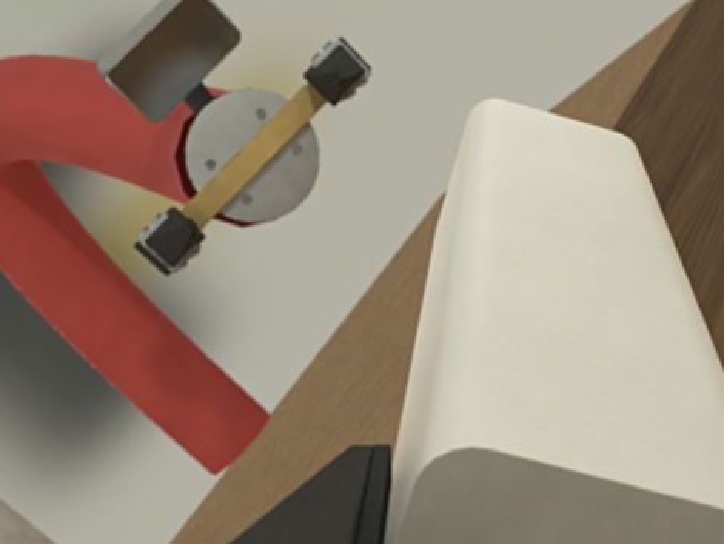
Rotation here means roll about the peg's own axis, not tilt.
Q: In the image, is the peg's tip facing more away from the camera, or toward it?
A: Away
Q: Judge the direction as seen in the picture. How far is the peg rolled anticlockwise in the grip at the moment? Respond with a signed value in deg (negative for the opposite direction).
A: -15
